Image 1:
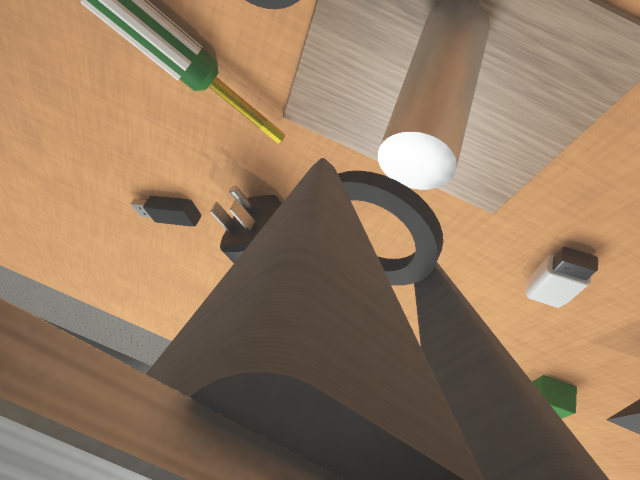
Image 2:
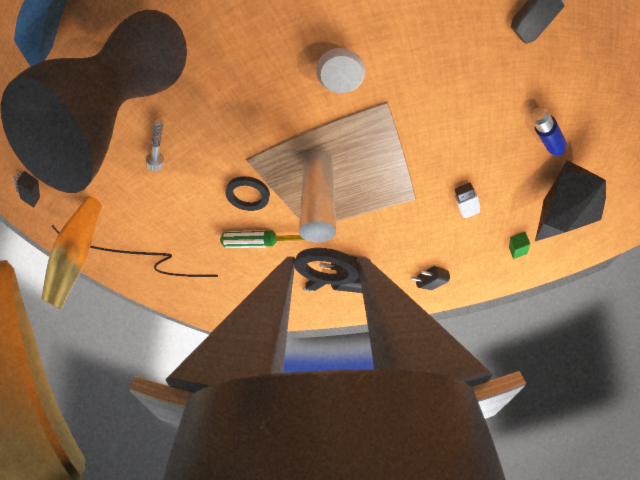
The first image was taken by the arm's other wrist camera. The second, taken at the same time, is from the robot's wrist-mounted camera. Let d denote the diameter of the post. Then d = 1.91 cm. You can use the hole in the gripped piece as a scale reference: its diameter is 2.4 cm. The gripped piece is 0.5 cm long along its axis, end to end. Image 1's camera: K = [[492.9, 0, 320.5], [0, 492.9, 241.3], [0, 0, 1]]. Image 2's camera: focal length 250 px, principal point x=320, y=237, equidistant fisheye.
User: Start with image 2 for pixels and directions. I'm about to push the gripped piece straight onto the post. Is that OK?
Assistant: No. Tilt the gripped piece's rear end 10 degrees right, pivoting on its leading end. Shift the gripped piece 5 mm left and 14 mm closer to the camera. Then slide it straight on.
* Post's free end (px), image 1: x=416, y=162
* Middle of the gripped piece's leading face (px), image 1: x=376, y=225
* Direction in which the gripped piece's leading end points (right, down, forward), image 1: [0.45, -0.68, 0.58]
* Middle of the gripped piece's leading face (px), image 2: x=327, y=264
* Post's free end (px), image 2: x=317, y=232
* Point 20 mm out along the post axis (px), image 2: x=317, y=267
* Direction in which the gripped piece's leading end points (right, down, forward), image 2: [0.18, -0.83, 0.52]
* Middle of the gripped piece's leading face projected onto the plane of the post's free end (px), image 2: x=327, y=247
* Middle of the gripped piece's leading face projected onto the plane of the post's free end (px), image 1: x=387, y=194
